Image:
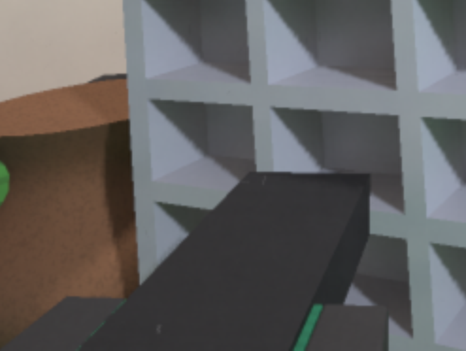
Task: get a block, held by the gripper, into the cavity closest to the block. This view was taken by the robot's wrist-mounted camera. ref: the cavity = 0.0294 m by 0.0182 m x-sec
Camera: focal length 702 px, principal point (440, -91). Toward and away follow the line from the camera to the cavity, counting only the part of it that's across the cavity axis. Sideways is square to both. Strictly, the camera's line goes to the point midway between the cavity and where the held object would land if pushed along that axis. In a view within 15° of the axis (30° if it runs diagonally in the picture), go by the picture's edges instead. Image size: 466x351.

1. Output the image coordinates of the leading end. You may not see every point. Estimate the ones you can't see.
(310, 200)
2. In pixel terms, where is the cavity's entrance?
(334, 158)
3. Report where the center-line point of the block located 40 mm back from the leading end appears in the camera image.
(228, 328)
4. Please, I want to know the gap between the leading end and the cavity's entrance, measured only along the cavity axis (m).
0.0104 m
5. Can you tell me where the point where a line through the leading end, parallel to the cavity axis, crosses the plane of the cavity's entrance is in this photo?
(342, 179)
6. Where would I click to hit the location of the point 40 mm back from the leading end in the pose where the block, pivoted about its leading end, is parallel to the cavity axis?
(123, 325)
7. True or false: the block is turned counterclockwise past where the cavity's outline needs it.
False
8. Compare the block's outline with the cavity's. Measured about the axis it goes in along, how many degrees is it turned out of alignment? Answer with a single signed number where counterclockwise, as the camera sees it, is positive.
-3.4 degrees
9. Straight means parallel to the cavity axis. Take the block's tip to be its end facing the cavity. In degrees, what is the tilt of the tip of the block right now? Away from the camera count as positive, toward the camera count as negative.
+19.2°
